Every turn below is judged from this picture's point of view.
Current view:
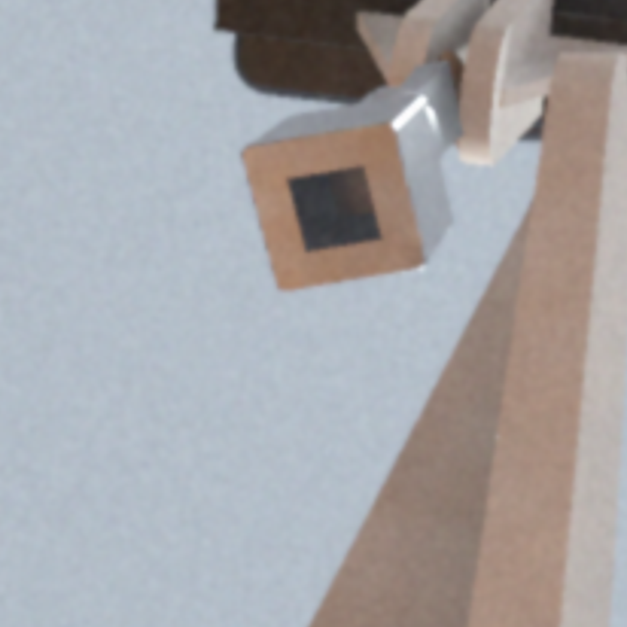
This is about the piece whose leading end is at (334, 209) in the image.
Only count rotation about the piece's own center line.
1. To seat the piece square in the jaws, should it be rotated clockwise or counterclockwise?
clockwise
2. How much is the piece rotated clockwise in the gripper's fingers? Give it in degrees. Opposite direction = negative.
-17
